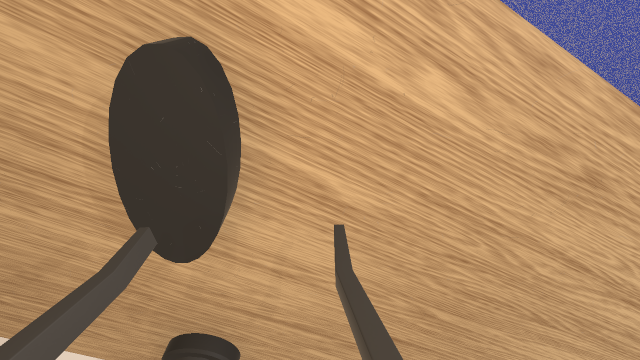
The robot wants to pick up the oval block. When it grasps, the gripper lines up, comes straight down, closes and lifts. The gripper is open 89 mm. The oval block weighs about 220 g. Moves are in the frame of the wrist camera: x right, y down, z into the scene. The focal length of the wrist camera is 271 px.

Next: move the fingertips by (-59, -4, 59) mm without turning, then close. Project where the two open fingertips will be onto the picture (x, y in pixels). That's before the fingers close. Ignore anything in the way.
(121, 212) and (245, 210)

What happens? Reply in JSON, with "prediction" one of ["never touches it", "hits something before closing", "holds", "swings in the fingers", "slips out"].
{"prediction": "holds"}
